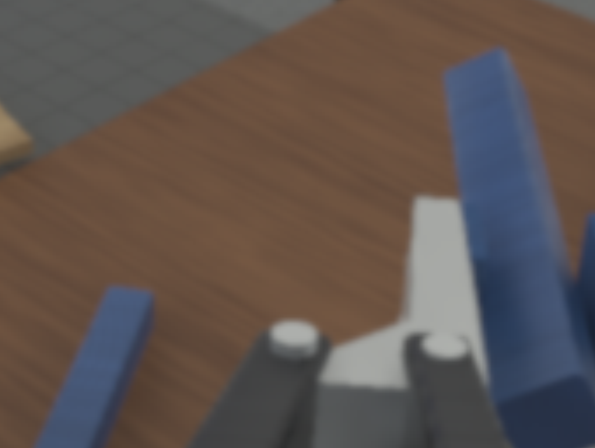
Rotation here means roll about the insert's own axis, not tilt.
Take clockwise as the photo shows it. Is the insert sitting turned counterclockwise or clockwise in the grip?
counterclockwise
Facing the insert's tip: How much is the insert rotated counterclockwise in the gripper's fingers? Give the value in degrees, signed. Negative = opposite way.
-32
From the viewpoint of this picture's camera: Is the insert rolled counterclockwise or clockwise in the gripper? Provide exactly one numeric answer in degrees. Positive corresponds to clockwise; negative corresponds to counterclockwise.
-32
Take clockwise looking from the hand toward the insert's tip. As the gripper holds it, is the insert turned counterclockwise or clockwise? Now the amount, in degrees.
32° counterclockwise
